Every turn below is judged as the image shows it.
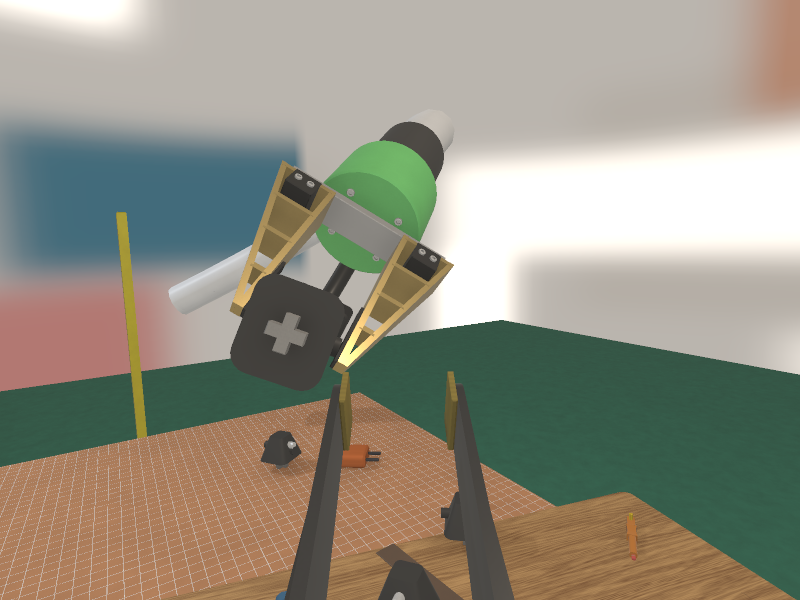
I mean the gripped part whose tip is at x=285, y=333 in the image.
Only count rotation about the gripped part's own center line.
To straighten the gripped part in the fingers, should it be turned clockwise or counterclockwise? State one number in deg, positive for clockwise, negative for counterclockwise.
10

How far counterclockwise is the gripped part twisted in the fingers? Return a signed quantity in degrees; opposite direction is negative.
10
